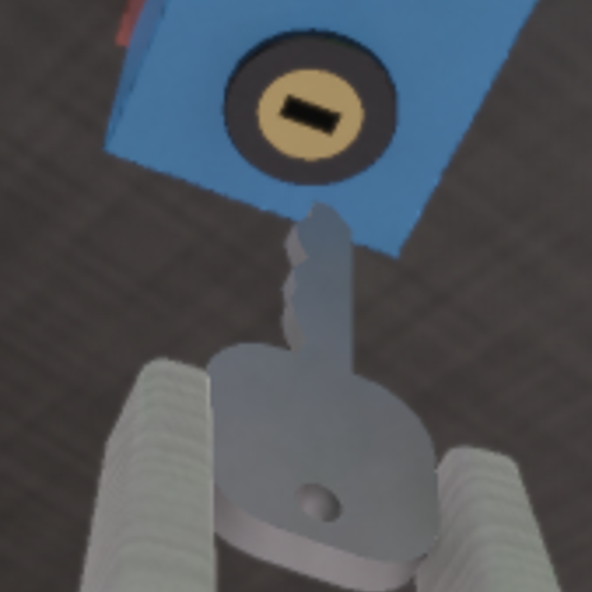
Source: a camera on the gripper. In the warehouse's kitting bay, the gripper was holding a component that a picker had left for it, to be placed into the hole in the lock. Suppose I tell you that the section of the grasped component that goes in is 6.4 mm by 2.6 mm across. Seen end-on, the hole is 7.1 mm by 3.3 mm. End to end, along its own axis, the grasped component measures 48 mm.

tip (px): [318, 212]
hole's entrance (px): [310, 114]
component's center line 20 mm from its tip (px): [315, 333]
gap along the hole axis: 24.2 mm
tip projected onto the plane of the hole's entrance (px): [322, 96]

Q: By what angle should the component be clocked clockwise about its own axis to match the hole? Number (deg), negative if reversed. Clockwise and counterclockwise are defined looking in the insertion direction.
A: 0

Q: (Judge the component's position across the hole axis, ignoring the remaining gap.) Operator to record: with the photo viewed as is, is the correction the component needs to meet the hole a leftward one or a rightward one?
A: Leftward

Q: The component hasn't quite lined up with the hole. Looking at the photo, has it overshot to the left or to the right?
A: It has overshot to the right.

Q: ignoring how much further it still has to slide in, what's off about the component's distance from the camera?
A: it's too close

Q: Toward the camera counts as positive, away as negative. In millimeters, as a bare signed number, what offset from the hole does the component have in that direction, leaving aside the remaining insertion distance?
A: 2.6
